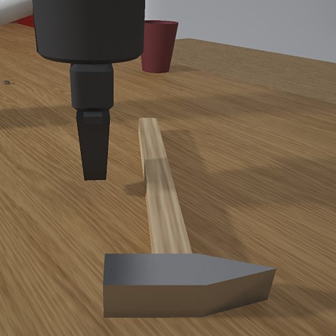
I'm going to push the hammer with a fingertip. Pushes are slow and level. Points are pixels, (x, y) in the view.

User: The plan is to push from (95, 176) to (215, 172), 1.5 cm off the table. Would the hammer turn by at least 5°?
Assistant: Yes
